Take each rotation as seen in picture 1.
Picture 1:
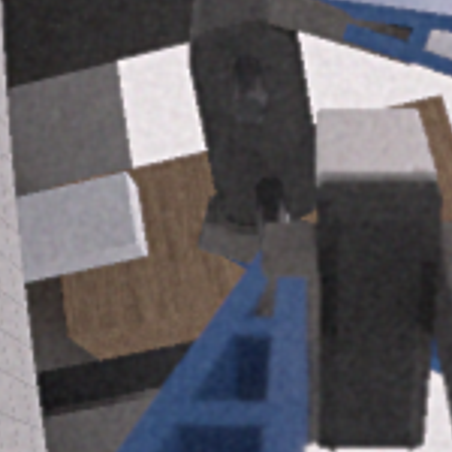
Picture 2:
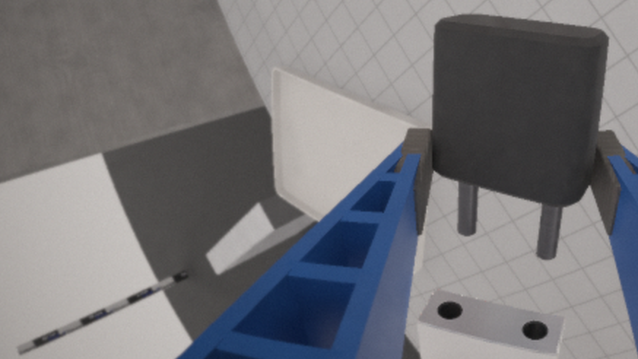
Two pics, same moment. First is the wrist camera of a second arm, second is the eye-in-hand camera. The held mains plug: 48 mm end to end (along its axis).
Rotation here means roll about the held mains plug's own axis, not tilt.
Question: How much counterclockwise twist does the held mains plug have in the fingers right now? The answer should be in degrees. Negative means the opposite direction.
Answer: 26
